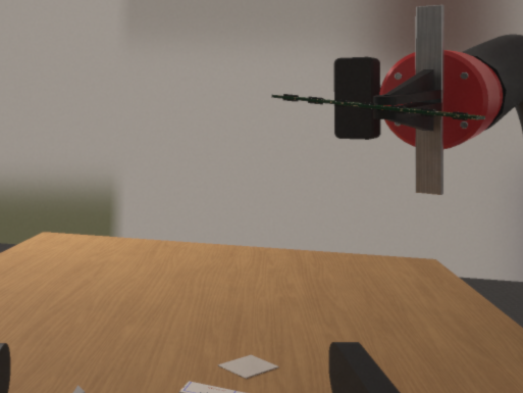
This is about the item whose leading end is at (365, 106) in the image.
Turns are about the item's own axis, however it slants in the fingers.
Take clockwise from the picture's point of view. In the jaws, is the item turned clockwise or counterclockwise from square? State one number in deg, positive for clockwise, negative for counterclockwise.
+5
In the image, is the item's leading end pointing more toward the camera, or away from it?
Toward
